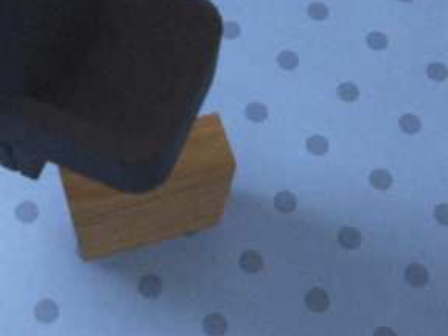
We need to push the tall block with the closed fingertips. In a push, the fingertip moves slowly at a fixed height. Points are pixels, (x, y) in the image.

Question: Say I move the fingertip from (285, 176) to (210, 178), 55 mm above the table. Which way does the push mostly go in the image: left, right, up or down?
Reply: left

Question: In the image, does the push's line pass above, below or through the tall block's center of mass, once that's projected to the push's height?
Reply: Through it

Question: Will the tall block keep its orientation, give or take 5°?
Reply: Yes.
